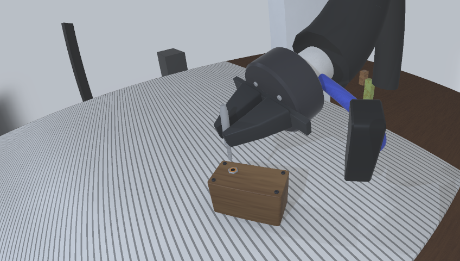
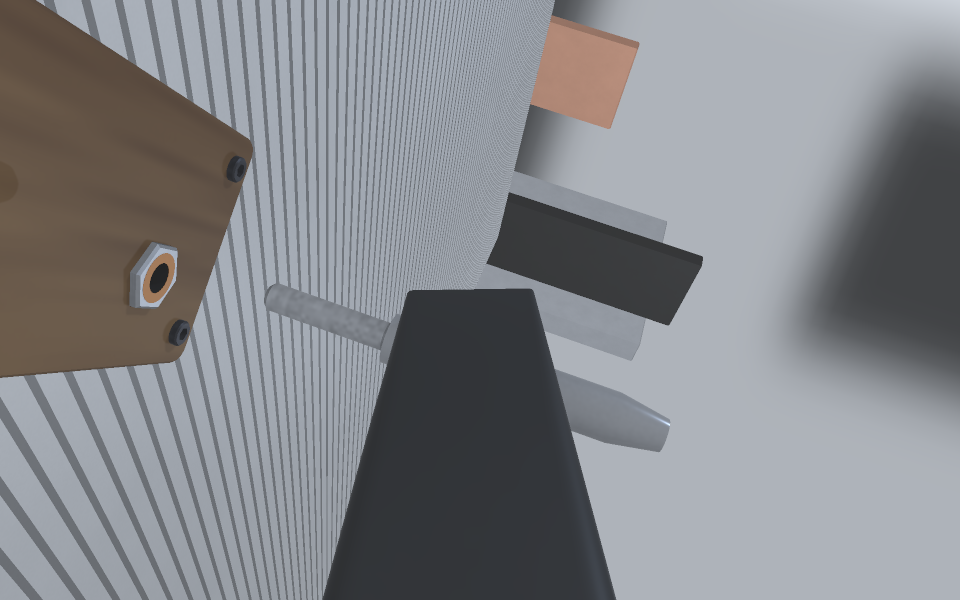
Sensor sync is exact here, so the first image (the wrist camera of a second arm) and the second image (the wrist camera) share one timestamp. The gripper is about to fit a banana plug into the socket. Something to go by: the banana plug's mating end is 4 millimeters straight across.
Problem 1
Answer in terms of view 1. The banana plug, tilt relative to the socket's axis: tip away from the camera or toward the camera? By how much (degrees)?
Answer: 0°
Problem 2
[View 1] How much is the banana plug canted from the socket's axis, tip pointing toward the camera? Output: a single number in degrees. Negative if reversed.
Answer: 0
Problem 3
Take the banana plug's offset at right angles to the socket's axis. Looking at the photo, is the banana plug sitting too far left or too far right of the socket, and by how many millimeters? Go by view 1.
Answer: Too far left, 1 mm
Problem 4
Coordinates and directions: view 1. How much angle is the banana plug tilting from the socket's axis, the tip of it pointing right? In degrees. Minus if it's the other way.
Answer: 0
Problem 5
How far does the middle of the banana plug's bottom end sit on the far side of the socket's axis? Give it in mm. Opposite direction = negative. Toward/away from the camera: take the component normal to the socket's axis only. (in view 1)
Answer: -3
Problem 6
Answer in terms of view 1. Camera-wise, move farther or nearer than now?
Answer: Farther
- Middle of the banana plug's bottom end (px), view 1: (230,159)
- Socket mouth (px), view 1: (233,169)
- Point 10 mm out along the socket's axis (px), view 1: (231,162)
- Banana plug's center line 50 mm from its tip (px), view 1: (224,112)
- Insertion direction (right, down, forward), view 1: [0.11, 0.86, 0.50]
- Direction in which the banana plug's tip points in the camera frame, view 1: [0.11, 0.86, 0.50]
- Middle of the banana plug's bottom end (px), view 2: (268,295)
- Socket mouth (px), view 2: (159,278)
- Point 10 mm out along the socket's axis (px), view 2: (223,301)
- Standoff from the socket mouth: 16 mm
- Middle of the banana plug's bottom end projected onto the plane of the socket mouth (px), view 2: (165,258)
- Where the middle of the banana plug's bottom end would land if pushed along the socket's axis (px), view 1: (232,171)
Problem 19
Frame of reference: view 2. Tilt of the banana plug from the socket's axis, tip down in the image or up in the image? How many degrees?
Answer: 0°
